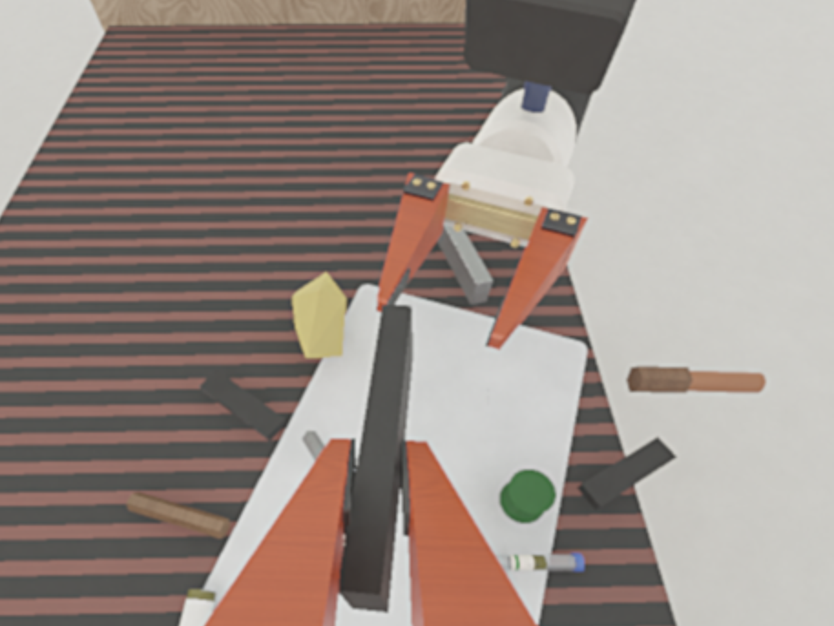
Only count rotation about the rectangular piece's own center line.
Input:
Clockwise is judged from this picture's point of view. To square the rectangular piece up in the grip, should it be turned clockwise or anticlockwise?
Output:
Clockwise
